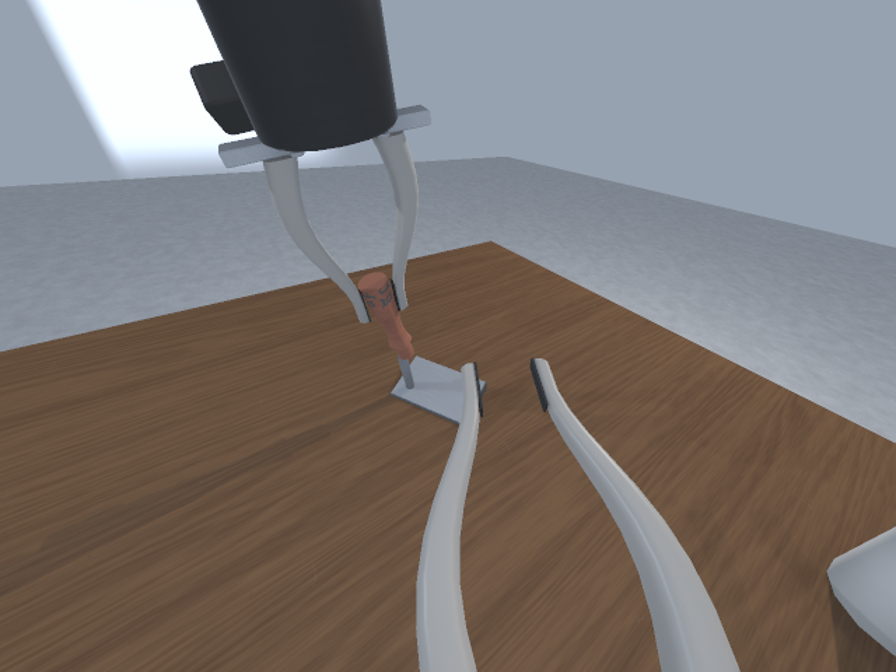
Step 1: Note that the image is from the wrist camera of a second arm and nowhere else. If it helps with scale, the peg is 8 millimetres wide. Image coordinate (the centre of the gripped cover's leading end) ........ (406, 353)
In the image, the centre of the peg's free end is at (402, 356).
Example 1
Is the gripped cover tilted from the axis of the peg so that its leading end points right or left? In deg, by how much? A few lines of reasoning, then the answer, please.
Leading end at (406, 353)
50 mm back along its center line: (386, 311)
If it were straight, that would be at (395, 309)
The difference has a component of 9.1 px left
At about 1.43 px/mm, that's 9.1 / 1.43 = 6.4 mm
Its tail end leans asin(6.4 / 50) = 7° that way, so its leading end points right
=> right, 7 deg
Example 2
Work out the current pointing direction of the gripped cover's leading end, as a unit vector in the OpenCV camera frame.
[0.18, 0.63, 0.76]
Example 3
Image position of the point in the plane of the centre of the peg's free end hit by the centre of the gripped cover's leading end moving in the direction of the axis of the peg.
(406, 355)
